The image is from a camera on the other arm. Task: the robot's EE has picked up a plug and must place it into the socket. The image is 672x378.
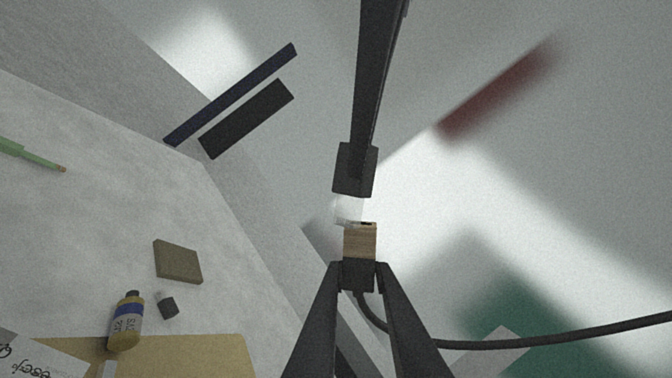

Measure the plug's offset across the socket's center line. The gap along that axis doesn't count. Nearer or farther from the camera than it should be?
nearer
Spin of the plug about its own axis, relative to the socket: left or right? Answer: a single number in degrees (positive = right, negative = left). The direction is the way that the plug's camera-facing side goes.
-27.3
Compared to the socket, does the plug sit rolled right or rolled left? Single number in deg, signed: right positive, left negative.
-27.3
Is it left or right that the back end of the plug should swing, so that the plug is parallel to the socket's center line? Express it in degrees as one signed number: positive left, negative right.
6.7
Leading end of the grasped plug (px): (346, 226)
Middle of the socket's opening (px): (361, 223)
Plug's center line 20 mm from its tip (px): (352, 185)
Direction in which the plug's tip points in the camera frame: [-0.16, 0.99, 0.06]
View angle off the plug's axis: 78.8 degrees
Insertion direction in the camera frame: [-0.04, 1.00, 0.06]
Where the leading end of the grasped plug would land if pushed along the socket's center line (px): (346, 228)
